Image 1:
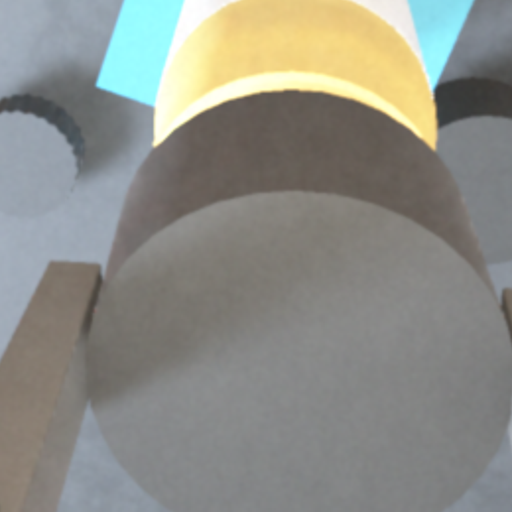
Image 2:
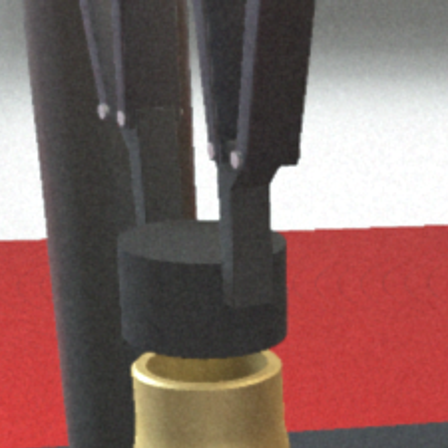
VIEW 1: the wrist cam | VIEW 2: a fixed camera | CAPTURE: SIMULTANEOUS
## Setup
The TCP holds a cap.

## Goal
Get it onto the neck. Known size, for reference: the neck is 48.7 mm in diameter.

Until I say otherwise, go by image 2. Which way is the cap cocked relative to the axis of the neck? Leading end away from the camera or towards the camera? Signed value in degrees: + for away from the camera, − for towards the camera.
+1

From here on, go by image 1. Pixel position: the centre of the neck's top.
(292, 214)

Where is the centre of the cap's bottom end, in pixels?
(292, 250)

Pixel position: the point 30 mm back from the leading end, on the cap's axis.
(296, 378)

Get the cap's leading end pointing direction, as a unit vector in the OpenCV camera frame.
[0.10, -0.30, 0.95]

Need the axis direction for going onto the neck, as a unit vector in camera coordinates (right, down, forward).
[0.12, -0.32, 0.94]

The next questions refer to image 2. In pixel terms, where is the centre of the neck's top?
(207, 362)

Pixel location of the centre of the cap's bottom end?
(205, 332)

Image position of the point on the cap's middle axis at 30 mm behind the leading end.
(202, 242)

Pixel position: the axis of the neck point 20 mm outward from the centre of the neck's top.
(203, 304)

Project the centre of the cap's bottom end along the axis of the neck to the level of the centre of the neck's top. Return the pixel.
(207, 362)

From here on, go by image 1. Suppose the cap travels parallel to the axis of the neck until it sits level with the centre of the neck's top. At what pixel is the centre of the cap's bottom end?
(292, 214)
